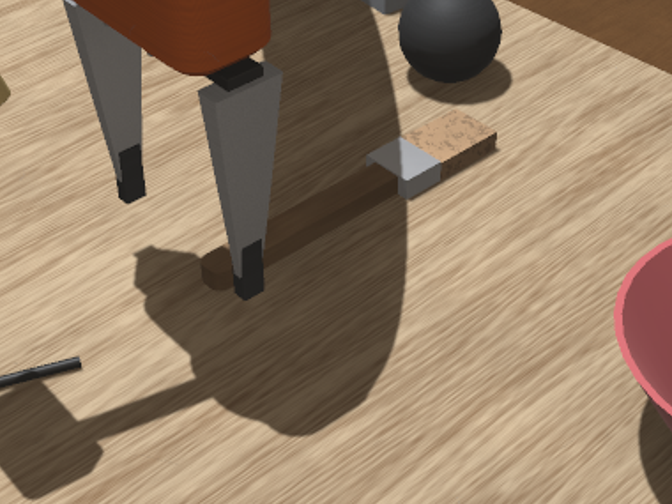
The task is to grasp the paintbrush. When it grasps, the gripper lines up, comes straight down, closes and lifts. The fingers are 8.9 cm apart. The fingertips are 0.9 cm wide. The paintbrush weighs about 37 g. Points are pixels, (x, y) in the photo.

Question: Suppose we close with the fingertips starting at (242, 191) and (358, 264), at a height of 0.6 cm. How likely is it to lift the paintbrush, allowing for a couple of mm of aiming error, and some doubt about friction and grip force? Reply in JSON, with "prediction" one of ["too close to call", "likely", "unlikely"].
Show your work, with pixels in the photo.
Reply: Way in: clear.
The fingers overlap it by 0.6 cm from their tips.
Width at the pads: 1.7 cm
Once gripped, the pads press on it head-on.
Weight: about 37 g
Center of mass: (369, 186), 5.1 cm horizontally from the middle of where it's gripped
The pads can hold that.
Answer: {"prediction": "likely"}
